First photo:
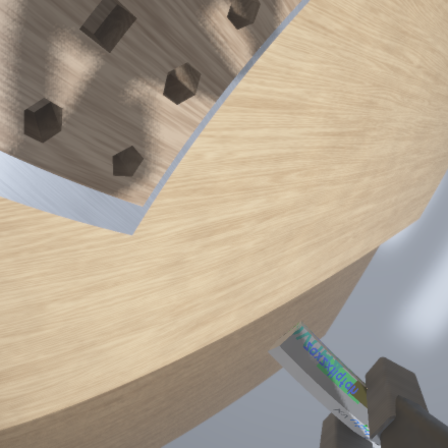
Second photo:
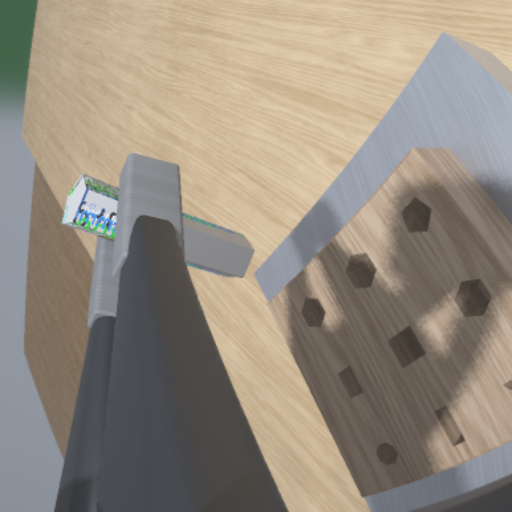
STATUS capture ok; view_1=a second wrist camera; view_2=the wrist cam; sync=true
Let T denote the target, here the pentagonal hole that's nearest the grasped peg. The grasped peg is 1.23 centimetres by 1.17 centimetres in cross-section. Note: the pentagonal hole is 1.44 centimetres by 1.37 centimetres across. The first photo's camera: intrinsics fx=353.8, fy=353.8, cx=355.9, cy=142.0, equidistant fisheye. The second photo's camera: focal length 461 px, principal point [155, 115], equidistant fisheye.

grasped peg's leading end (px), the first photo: [286, 335]
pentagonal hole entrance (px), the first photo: [126, 162]
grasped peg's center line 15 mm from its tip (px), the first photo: [327, 376]
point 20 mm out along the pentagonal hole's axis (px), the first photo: [148, 193]
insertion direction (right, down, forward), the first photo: [-0.77, -0.49, 0.41]
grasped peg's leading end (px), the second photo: [238, 257]
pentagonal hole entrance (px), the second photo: [416, 216]
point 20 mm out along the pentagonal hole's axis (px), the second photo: [389, 222]
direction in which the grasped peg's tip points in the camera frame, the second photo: [0.85, 0.40, 0.35]
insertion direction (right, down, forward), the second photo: [0.89, 0.05, 0.46]
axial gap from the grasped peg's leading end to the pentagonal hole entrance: 88.1 mm
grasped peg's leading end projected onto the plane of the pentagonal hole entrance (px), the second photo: [414, 222]
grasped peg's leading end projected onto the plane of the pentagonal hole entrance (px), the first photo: [128, 156]
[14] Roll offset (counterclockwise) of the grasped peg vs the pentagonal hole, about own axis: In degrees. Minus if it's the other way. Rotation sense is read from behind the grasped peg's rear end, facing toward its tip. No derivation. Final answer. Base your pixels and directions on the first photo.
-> +3
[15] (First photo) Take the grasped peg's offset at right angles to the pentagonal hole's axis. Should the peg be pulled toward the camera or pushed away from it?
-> pushed
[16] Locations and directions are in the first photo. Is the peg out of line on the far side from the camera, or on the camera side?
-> On the camera side, 2.1 mm.
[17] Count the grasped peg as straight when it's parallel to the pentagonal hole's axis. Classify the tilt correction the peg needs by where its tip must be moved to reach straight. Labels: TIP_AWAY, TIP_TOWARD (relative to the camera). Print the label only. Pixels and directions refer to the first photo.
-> TIP_AWAY
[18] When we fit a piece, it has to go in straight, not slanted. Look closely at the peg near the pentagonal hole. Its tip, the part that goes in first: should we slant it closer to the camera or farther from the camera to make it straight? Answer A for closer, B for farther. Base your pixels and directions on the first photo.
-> B
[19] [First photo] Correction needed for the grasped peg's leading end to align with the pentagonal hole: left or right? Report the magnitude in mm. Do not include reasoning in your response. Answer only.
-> 1.8 mm left
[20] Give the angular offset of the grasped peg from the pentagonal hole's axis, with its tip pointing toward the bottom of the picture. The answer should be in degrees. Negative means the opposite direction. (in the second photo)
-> +21
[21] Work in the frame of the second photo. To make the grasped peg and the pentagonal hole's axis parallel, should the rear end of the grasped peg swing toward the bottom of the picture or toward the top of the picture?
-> down
